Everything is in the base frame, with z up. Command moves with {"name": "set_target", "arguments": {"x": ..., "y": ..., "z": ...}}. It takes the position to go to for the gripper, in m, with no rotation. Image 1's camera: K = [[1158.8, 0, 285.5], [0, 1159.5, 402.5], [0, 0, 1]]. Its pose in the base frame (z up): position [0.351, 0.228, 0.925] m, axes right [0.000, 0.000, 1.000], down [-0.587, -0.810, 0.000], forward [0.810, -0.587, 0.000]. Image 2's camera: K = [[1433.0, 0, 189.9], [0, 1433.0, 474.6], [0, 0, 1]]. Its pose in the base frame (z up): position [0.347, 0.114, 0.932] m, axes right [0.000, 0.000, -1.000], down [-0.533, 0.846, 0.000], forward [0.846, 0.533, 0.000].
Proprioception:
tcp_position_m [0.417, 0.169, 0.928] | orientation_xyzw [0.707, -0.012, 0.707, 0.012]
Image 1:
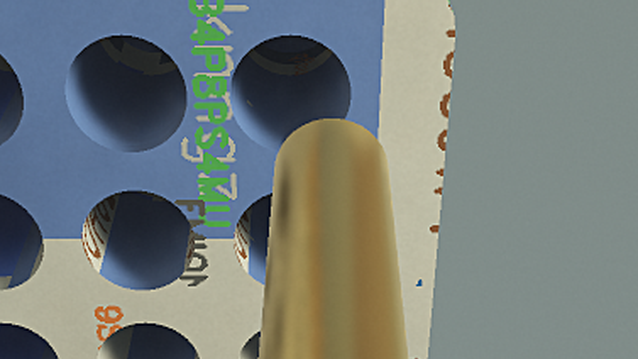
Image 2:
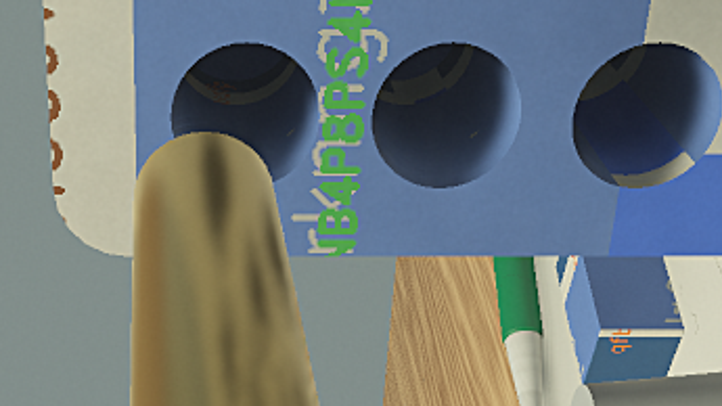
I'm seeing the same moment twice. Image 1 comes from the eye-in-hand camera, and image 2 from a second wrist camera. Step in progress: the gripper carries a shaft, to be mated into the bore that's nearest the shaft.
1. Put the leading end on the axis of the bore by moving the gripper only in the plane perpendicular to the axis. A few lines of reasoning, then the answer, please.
Now at [0.417, 0.169, 0.928]
Move by [0.000, 0.000, -0.005]
x: 0.417 + 0.000 = 0.417
y: 0.169 + 0.000 = 0.169
z: 0.928 - 0.005 = 0.923
=> {"name": "set_target", "arguments": {"x": 0.417, "y": 0.169, "z": 0.923}}
